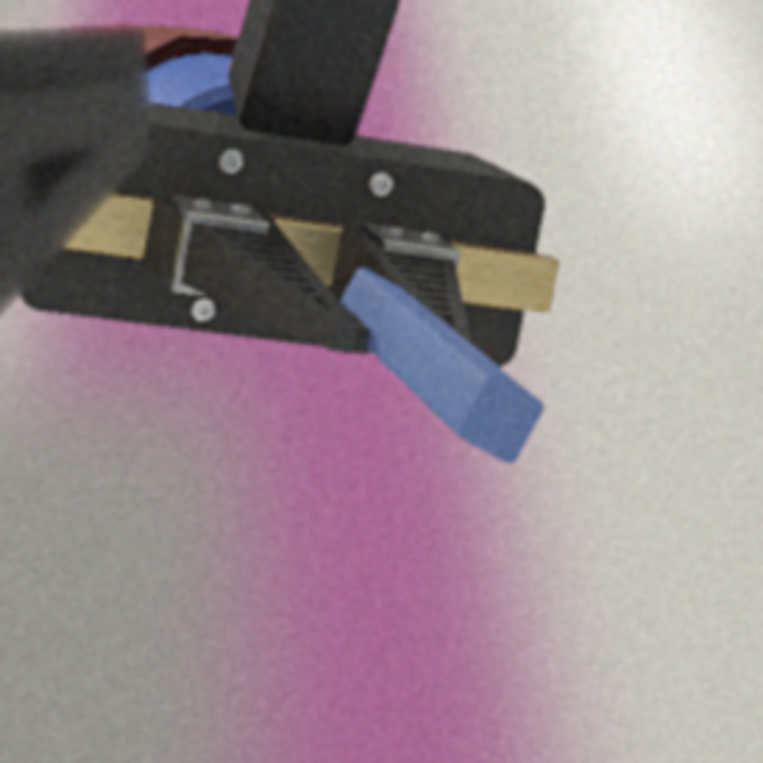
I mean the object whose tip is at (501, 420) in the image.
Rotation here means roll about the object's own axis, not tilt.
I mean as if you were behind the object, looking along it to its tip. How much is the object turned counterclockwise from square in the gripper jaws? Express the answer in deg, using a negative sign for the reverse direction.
20
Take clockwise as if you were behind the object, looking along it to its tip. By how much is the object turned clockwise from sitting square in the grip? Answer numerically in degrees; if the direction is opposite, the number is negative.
-20
